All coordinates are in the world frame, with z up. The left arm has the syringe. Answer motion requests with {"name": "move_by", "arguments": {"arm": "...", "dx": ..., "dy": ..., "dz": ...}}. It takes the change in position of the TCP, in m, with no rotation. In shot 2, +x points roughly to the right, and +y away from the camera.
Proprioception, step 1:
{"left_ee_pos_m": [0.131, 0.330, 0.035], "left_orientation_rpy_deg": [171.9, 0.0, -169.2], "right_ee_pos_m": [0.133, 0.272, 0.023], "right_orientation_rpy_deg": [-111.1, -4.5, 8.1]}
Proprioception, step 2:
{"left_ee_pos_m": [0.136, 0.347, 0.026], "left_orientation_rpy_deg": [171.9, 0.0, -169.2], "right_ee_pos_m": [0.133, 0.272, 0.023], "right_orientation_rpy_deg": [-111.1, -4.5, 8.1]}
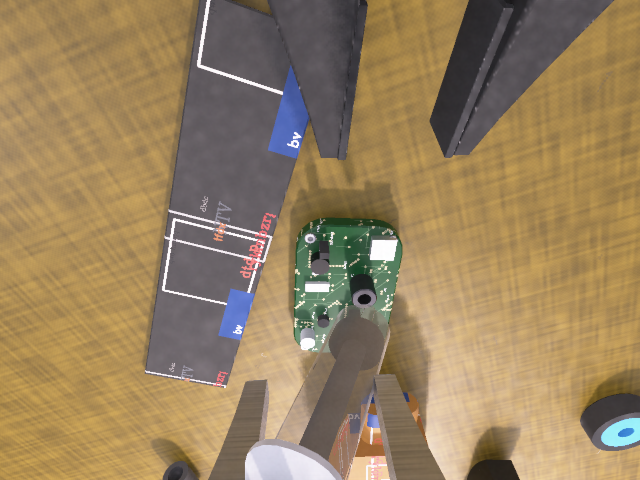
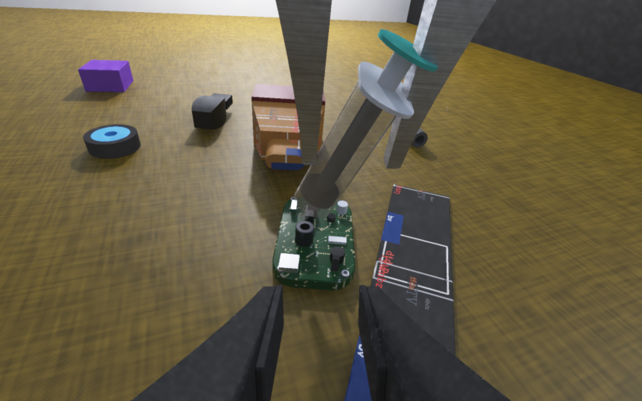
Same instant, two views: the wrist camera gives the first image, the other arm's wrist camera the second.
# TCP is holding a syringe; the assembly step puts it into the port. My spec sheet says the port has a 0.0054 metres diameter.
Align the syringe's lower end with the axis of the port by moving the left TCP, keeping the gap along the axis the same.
{"name": "move_by", "arguments": {"arm": "left", "dx": 0.001, "dy": 0.000, "dz": 0.000}}
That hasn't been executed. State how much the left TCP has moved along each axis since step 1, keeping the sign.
[0.005, 0.017, -0.009]
